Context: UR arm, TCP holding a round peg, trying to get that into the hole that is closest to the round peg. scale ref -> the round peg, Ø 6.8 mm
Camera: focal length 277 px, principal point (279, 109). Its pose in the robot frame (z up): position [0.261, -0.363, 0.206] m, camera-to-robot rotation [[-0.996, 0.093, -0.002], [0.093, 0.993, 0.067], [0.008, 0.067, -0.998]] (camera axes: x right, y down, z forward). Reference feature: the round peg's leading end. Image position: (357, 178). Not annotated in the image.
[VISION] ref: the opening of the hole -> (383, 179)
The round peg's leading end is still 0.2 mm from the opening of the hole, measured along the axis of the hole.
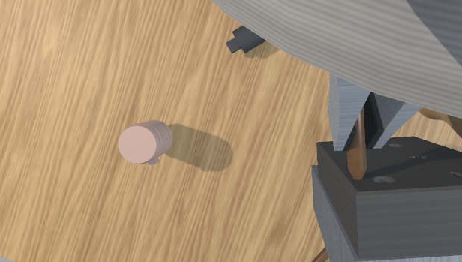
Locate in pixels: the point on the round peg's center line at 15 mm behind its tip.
(355, 139)
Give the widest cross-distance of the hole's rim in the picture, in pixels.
23 px
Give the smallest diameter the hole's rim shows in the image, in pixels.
7 px
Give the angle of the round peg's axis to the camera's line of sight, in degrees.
74°
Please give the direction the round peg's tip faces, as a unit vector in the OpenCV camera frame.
[0.06, 1.00, 0.02]
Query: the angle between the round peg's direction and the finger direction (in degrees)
58°
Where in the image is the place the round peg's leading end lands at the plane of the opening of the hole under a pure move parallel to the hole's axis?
(357, 179)
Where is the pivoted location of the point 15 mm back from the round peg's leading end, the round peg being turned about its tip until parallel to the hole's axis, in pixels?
(356, 139)
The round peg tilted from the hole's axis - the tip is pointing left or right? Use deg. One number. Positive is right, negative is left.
+1
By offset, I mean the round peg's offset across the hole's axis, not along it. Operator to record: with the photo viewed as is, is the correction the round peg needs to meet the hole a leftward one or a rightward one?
Rightward
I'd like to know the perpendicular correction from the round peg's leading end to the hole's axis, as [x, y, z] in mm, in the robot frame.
[-8.9, 0.3, 2.4]
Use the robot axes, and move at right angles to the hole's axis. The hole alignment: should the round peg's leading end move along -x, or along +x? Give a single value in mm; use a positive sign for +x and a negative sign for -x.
-8.9
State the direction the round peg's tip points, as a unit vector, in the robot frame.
[0.03, 1.00, 0.04]
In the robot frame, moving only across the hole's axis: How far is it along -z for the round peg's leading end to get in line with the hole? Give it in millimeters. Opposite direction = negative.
-2.4
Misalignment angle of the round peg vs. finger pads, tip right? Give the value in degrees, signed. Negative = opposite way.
0
